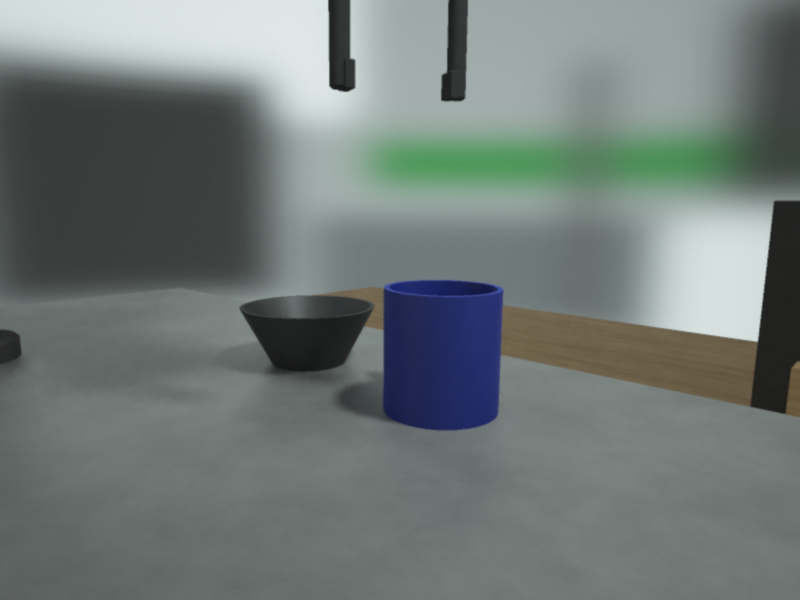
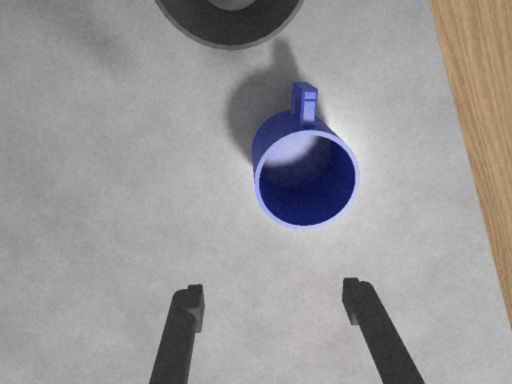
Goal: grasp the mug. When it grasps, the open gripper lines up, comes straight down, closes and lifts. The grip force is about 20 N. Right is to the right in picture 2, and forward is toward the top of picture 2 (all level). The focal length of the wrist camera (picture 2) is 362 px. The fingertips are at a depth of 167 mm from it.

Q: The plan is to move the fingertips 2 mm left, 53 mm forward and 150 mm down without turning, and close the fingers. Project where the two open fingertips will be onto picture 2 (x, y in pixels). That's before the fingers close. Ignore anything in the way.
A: (215, 117) and (297, 114)

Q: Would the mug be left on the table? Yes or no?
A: Yes

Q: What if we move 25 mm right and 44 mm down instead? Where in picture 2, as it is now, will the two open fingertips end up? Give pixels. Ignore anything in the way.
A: (255, 245) and (366, 240)

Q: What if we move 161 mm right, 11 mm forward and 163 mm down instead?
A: (404, 161) and (476, 158)
